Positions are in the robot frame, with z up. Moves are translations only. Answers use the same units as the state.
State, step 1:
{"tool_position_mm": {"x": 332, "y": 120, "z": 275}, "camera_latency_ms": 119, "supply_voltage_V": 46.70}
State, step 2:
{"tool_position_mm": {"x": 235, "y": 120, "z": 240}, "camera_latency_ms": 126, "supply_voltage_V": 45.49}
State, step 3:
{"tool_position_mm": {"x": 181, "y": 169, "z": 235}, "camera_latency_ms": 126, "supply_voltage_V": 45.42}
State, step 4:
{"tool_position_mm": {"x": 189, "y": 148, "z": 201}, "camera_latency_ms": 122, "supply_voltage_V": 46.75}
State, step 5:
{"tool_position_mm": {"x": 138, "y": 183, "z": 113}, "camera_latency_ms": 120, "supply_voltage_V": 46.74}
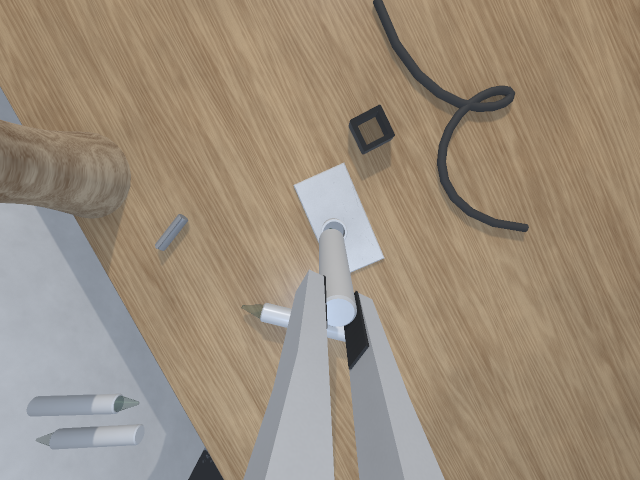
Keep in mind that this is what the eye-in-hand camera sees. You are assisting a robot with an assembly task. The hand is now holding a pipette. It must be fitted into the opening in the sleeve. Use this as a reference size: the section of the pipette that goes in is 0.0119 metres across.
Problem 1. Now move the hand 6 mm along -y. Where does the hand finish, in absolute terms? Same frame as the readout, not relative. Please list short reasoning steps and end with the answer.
Now at {"x": 138, "y": 183, "z": 113}
Move by {"x": 0, "y": -6, "z": 0}
x: 138 + 0 = 138
y: 183 - 6 = 177
z: 113 + 0 = 113
Answer: {"x": 138, "y": 177, "z": 113}
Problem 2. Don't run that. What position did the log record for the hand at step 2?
{"x": 235, "y": 120, "z": 240}
